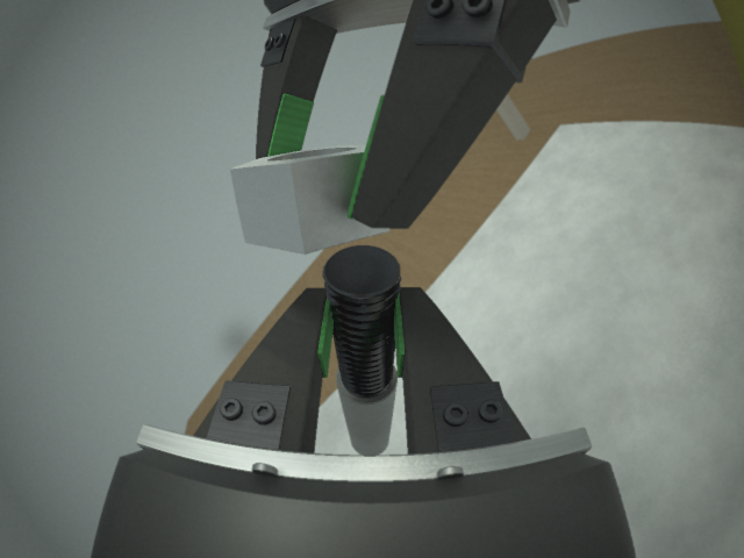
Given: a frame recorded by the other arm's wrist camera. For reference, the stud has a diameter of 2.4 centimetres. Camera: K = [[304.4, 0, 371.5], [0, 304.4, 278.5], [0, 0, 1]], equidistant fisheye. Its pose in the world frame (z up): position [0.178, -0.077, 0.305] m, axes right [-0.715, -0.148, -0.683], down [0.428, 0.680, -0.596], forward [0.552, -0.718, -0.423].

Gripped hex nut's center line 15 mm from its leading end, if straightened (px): (314, 175)
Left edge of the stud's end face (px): (324, 270)
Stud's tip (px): (361, 267)
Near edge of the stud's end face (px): (366, 293)
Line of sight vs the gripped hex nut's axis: 73°
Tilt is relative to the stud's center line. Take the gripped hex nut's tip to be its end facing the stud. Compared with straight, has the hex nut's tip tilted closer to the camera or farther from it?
Closer to the camera.
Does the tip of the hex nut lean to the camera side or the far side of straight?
It leans to the camera side, by 15°.
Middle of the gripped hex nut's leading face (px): (320, 223)
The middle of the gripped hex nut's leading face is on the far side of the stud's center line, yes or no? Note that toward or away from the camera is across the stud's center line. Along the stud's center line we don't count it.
Yes
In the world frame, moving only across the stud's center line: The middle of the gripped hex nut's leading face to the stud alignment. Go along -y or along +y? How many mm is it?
4.3 mm +y
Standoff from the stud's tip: 11.6 mm
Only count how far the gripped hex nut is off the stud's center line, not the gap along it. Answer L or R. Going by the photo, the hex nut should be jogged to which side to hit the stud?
R
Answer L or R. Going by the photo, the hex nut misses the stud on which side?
L
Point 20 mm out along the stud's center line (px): (359, 207)
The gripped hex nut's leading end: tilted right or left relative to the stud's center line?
Right
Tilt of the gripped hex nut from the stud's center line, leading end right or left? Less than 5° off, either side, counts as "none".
none
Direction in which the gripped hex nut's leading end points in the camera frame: [0.07, 0.87, 0.48]
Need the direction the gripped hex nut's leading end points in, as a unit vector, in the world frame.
[0.59, 0.24, -0.77]
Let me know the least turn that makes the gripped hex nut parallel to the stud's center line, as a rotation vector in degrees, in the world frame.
[-10, -6, -10]
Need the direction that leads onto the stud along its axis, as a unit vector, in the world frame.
[0.68, 0.00, -0.73]
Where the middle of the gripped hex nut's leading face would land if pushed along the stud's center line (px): (324, 254)
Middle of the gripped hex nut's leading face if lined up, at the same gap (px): (360, 234)
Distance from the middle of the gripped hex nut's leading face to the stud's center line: 13.1 mm
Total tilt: 15°
